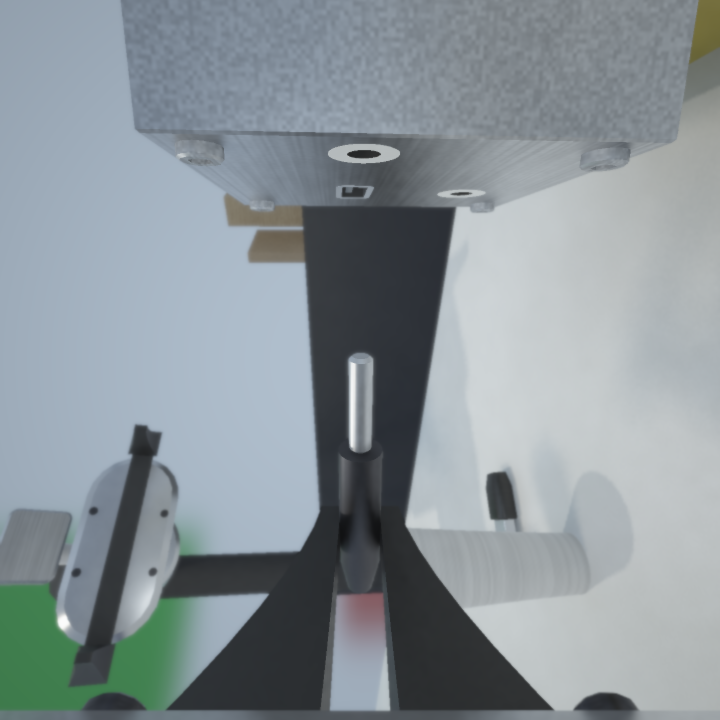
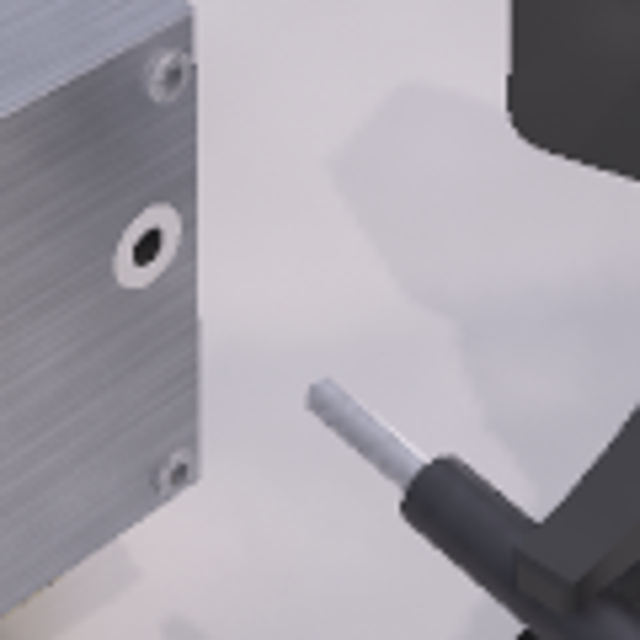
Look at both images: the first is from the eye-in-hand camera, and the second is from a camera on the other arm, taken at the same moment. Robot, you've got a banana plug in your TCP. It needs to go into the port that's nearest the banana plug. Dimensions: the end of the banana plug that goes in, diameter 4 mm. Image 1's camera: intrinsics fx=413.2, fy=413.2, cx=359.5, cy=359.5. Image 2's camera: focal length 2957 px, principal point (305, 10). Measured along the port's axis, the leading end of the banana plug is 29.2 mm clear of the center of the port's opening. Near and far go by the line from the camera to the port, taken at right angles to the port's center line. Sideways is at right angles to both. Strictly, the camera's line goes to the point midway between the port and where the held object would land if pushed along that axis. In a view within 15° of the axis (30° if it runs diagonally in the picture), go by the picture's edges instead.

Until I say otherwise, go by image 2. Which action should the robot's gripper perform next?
Tilt the banana plug's back end 7° toward the top of the picture and 6° to the far side, pivoting on its tip. Move the banana plug 3.6 mm toward the top of the picture and 3.4 mm to the far side. Then push it straight in.
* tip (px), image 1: (360, 355)
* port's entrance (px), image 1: (364, 154)
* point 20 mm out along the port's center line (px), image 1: (363, 301)
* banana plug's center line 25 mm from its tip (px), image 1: (360, 480)
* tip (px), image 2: (317, 391)
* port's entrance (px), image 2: (147, 246)
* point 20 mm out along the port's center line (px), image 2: (284, 329)
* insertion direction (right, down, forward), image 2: [-0.73, -0.38, 0.57]
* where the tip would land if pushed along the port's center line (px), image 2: (114, 266)
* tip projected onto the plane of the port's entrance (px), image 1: (360, 163)
